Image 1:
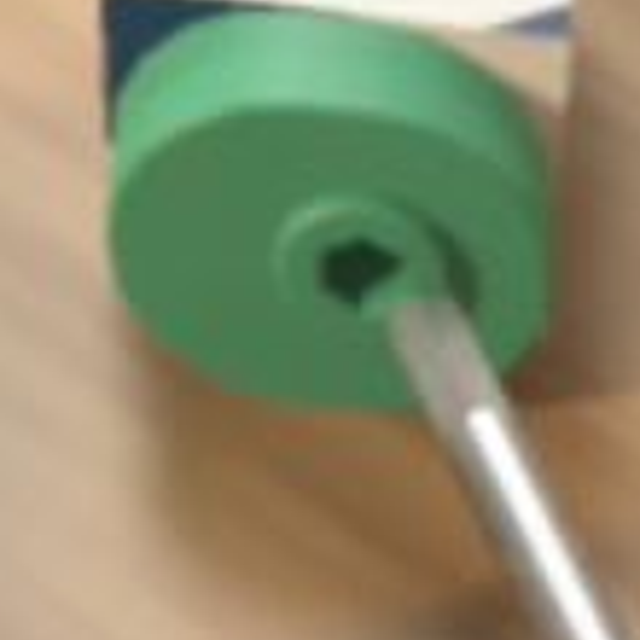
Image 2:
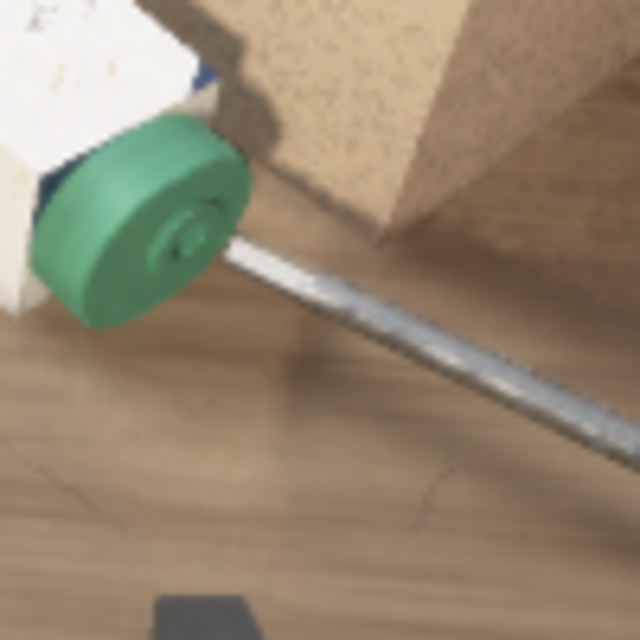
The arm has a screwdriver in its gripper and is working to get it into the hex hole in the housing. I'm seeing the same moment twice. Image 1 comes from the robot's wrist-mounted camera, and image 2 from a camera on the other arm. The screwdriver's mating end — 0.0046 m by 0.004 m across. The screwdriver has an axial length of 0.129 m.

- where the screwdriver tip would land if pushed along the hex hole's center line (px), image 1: (422, 283)
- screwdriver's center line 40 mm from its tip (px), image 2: (583, 421)
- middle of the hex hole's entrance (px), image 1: (363, 276)
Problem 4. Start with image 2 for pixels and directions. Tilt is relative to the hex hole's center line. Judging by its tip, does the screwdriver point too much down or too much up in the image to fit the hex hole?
down
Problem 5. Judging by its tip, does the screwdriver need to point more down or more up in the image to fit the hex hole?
up
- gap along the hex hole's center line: 3.0 mm
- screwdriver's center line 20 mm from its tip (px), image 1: (547, 570)
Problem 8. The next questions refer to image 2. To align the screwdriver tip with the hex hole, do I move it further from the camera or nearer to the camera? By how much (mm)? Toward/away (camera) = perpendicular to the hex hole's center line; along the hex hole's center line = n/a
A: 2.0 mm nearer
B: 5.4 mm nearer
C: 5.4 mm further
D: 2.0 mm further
A
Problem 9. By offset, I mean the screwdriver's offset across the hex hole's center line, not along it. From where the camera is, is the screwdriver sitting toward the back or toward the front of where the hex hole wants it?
back
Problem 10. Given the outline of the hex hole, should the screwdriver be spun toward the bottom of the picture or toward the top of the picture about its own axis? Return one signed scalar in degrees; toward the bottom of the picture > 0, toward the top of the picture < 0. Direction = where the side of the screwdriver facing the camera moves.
-14
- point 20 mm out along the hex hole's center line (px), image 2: (321, 361)
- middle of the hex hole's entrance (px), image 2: (188, 241)
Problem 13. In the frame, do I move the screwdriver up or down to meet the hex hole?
down
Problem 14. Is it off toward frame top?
Yes
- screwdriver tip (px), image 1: (421, 319)
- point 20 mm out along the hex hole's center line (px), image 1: (356, 524)
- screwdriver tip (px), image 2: (230, 246)
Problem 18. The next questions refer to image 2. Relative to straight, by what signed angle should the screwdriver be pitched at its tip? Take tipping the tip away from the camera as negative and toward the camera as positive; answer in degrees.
-13°
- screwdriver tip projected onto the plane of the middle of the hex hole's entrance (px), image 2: (210, 229)
